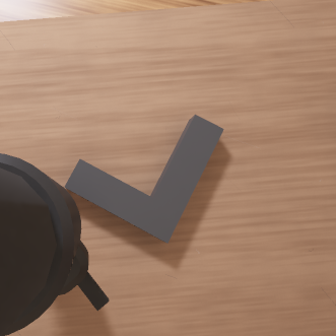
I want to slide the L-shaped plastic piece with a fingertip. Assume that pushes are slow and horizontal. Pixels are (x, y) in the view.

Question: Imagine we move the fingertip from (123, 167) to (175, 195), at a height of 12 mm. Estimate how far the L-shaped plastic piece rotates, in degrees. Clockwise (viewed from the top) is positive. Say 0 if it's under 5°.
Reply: 0
